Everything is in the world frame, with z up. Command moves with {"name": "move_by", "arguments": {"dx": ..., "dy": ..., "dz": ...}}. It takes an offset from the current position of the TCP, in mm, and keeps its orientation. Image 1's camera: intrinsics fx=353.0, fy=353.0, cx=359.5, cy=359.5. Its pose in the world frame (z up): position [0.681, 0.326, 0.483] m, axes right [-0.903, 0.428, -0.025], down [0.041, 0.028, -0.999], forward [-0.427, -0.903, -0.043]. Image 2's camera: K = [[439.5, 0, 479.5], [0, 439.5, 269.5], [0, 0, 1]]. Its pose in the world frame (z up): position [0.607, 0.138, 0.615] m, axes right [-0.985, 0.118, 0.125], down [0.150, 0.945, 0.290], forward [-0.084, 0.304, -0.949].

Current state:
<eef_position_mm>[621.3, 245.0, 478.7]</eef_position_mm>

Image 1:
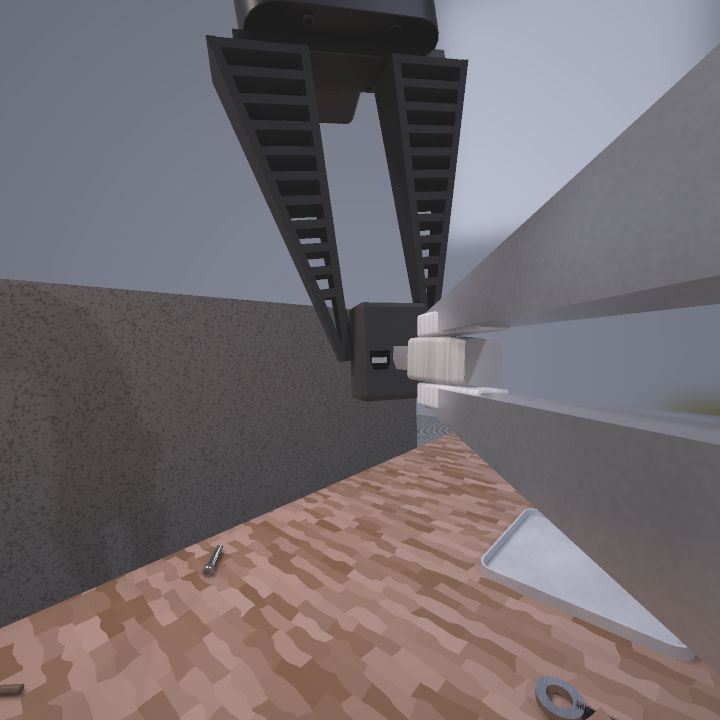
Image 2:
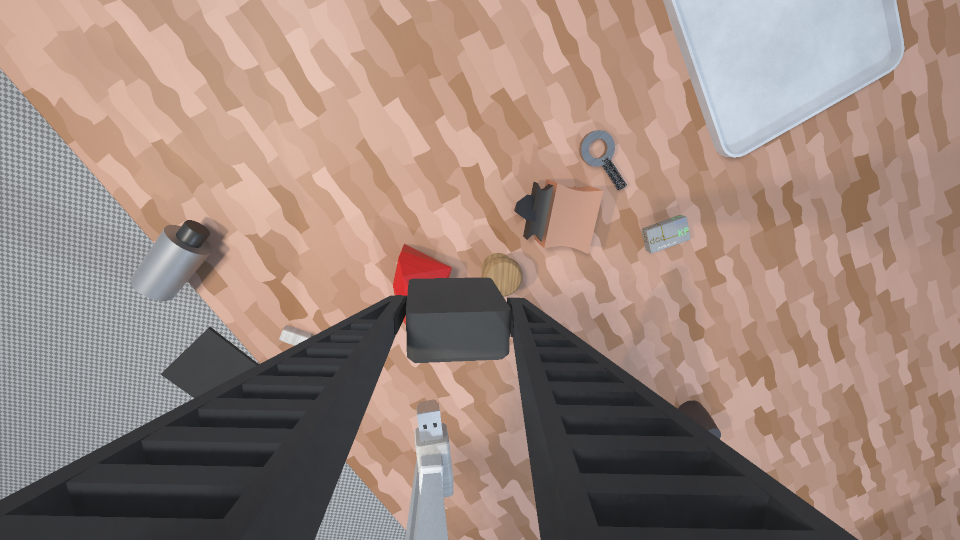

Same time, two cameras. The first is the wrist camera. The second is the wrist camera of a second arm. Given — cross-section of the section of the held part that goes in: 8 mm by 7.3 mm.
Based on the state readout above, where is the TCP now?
[621.3, 245.0, 478.7]

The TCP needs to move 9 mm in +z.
{"name": "move_by", "arguments": {"dx": 0.0, "dy": 0.0, "dz": 9.0}}
